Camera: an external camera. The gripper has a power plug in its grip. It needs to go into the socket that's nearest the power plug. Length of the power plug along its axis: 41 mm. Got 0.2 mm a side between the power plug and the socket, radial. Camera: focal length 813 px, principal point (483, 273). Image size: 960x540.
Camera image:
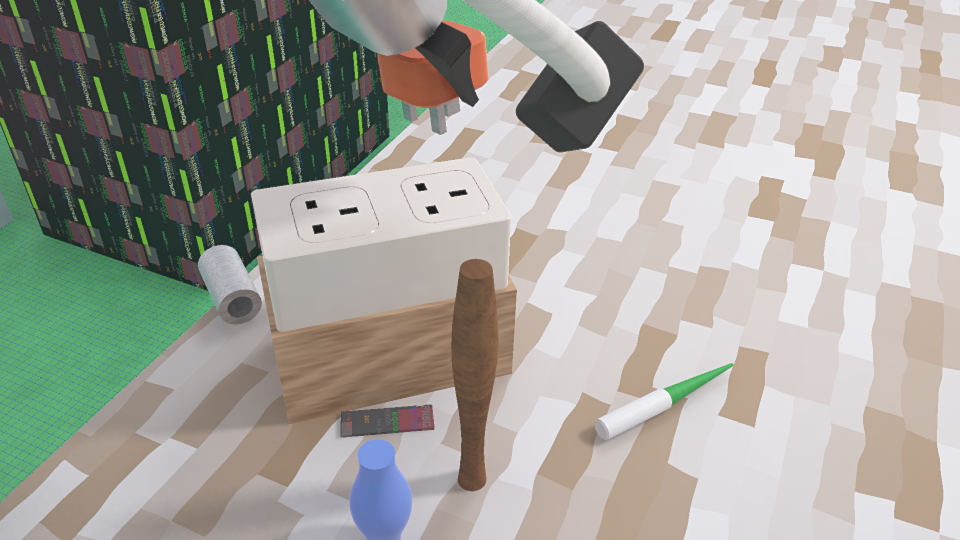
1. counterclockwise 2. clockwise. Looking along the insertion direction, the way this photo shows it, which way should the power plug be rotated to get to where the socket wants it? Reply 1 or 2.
2

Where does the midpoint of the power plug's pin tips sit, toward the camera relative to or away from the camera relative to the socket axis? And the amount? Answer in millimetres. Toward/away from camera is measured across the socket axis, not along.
away, 4.3 mm

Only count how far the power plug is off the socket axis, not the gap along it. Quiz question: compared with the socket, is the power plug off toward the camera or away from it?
Away from it

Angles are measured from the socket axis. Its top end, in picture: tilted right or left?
left

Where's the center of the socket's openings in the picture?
(444, 195)

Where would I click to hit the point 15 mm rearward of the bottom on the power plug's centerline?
(436, 90)

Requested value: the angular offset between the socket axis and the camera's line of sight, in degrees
57 degrees

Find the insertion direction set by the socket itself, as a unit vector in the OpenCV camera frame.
[-0.02, 0.78, 0.63]

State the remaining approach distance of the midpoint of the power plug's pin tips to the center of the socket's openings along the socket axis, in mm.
41.7 mm

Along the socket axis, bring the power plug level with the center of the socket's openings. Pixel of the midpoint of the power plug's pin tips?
(441, 190)

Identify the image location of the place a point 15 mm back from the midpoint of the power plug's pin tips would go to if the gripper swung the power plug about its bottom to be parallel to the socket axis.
(439, 90)

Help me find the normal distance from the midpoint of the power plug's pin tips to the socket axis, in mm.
4.6 mm
